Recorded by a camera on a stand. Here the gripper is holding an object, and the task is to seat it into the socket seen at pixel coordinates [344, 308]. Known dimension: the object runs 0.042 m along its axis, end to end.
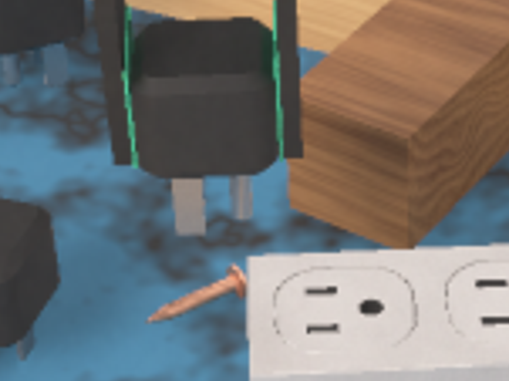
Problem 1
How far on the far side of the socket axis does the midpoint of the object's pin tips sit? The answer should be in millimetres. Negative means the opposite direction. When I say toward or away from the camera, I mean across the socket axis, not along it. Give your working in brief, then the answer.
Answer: Tip at [215, 217], socket at [344, 308]
Gap along the axis ≈ 24.1 mm
Pushed straight in, it lands at [221, 300]
Its miss has a component of 14.6 px away from the camera
Scale that way ≈ 2.93 px/mm
Offset = 14.6 / 2.93 = 5.0 mm
Final answer: +5.0
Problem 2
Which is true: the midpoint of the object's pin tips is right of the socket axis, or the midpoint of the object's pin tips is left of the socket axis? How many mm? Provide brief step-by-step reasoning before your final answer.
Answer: Tip at [215, 217], socket at [344, 308]
Gap along the axis ≈ 24.1 mm
Pushed straight in, it lands at [221, 300]
Its miss has a component of 122.4 px left
Scale that way ≈ 4.46 px/mm
Offset = 122.4 / 4.46 = 27.4 mm
Final answer: Left, 27.4 mm
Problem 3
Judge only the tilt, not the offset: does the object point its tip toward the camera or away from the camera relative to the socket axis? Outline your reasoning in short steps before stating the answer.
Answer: Tip at [215, 217]
30 mm back along its center line: [205, 95]
If it were straight, that would be at [206, 105]
The difference has a component of 9.9 px away from the camera
At about 2.79 px/mm, that's 9.9 / 2.79 = 3.5 mm
Its upper end leans asin(3.5 / 30) = 7° that way, so its tip points toward the camera
Final answer: Toward
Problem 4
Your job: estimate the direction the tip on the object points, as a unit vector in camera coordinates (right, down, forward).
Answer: [0.03, 0.83, 0.56]
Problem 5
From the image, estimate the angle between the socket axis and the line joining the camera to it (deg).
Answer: 49°
